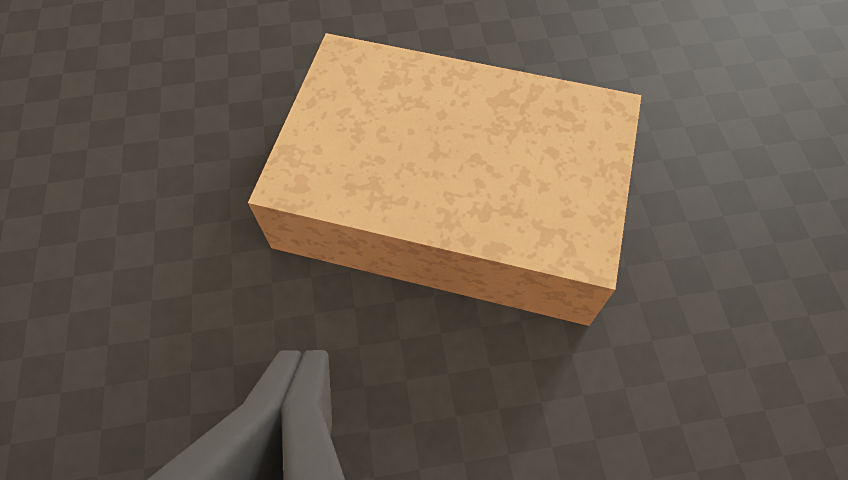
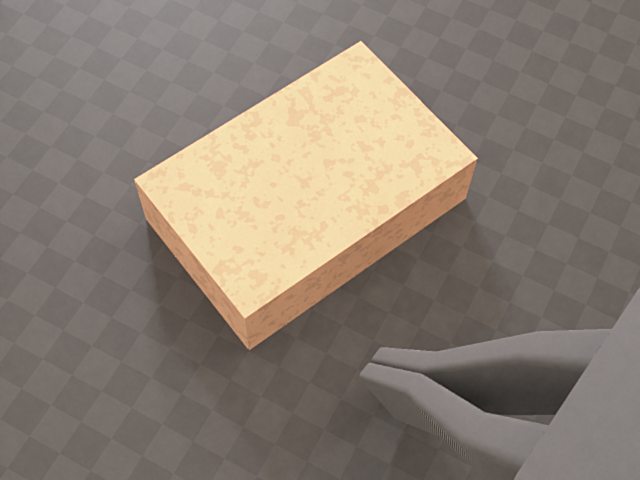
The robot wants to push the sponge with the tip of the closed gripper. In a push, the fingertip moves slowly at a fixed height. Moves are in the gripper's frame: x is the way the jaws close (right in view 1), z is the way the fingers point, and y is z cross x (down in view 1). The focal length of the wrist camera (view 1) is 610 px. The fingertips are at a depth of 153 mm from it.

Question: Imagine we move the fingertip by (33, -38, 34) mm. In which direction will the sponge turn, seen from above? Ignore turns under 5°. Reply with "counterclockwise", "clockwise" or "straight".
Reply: straight
